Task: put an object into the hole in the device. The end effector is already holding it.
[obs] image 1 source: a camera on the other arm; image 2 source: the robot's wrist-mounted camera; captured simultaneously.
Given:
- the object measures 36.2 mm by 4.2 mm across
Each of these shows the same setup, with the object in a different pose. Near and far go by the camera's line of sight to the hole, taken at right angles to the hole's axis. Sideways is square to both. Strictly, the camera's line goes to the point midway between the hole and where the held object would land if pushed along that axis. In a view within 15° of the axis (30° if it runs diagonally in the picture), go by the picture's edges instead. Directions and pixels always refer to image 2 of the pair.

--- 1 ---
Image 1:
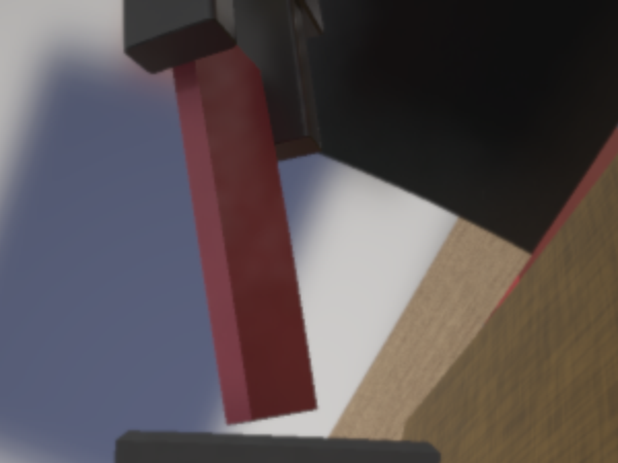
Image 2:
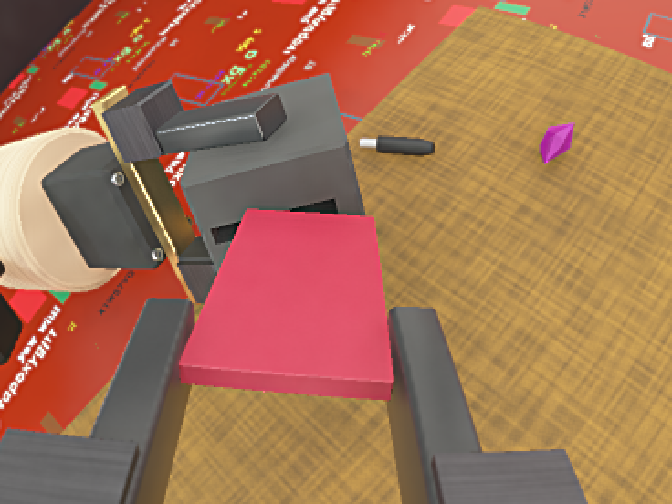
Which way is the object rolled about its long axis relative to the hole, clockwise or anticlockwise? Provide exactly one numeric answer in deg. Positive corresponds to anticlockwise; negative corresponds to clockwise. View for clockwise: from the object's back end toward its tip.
-17
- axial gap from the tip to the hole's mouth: 3.4 mm

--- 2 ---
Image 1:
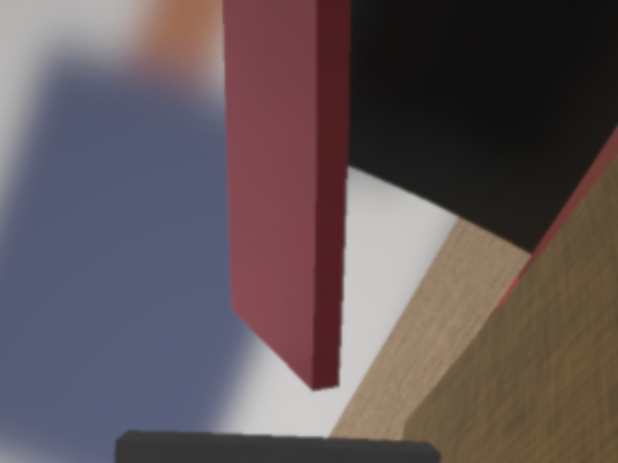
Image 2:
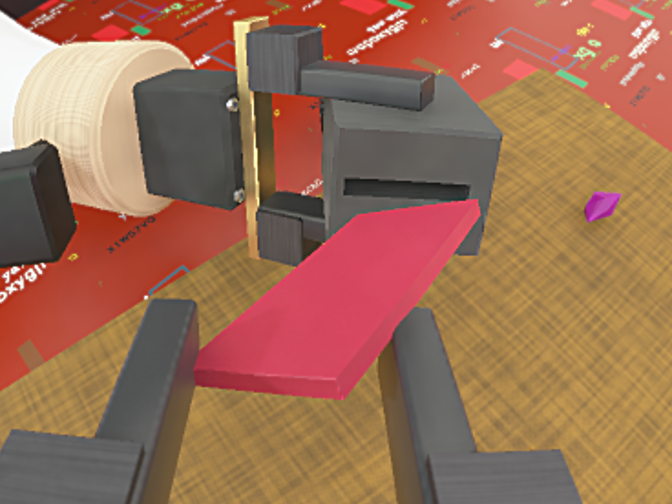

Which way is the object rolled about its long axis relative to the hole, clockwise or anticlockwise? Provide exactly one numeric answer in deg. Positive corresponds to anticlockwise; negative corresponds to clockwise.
25
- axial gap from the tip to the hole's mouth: 14.9 mm

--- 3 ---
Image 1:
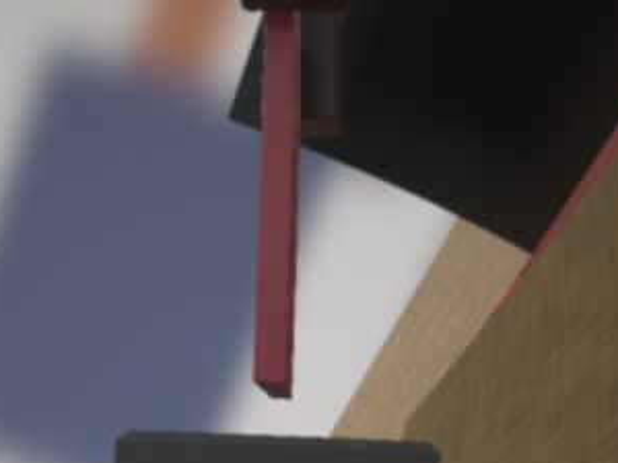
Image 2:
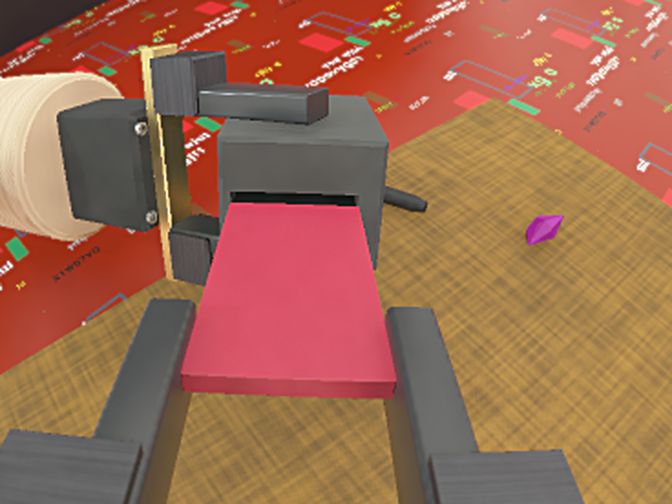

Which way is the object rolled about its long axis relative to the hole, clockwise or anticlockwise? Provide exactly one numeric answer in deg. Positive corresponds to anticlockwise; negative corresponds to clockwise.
0
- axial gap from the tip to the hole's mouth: 6.9 mm

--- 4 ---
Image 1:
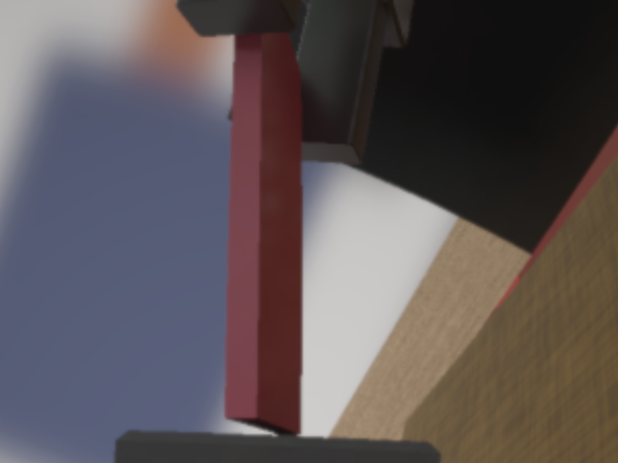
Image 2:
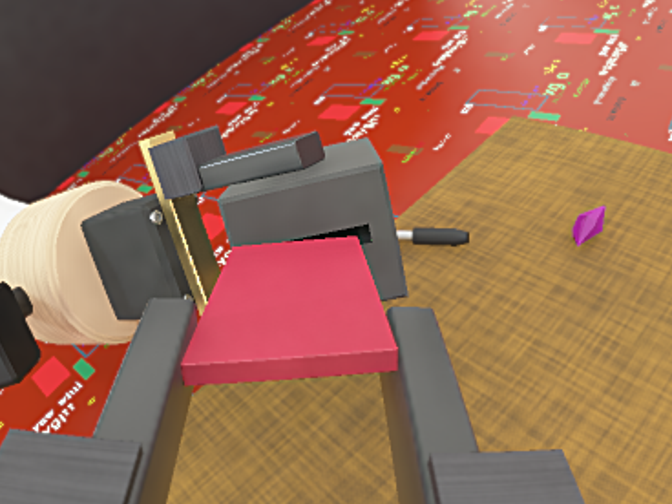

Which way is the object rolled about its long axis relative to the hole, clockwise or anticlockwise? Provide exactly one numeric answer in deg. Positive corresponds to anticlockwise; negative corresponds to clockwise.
-8
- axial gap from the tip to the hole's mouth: 1.0 mm
